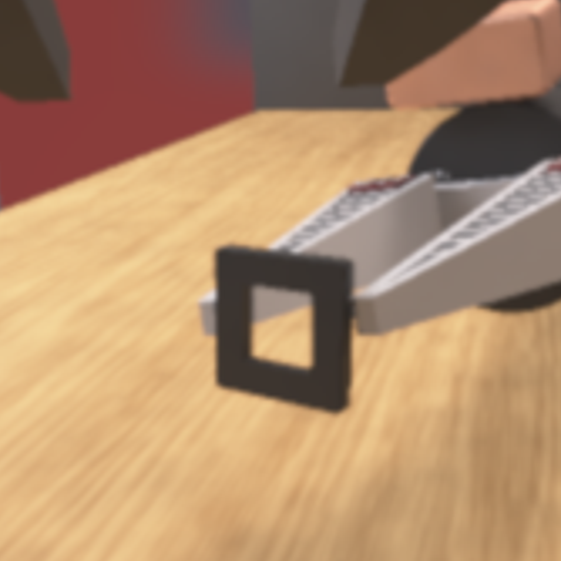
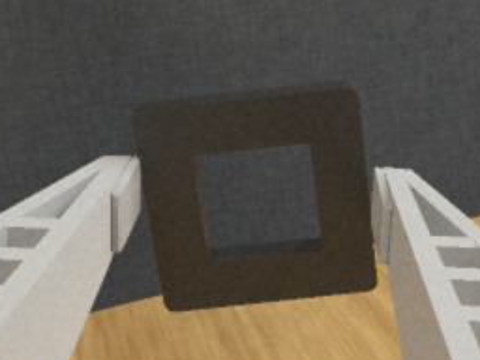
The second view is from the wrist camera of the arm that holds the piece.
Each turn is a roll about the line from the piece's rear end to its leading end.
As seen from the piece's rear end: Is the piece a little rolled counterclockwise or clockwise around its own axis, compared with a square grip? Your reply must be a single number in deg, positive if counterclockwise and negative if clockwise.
9.4
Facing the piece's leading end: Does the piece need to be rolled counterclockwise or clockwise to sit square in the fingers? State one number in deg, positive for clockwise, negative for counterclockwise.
-9.4
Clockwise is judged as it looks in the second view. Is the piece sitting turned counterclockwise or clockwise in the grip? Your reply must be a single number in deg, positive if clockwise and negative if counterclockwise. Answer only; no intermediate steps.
-9.4
